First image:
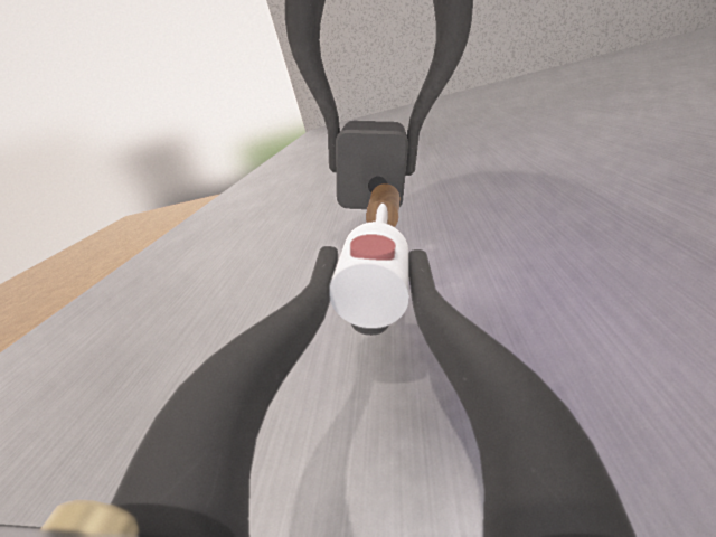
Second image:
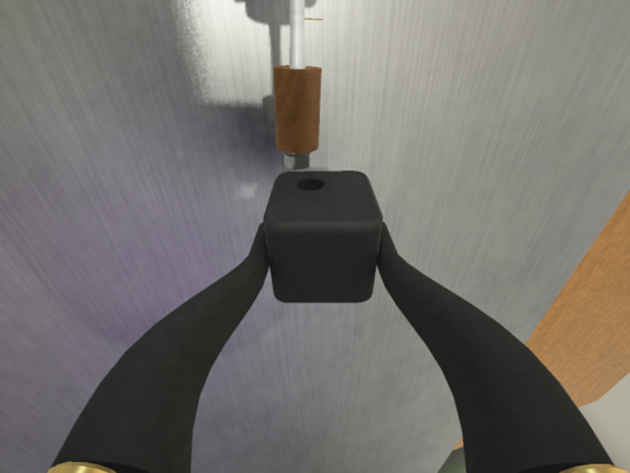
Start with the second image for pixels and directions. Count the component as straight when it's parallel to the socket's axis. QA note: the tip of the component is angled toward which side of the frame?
Left

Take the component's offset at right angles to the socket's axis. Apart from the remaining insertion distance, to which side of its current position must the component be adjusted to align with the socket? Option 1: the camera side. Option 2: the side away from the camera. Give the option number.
1

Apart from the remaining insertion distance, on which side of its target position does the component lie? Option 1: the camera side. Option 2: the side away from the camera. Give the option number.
2

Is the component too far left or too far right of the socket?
left
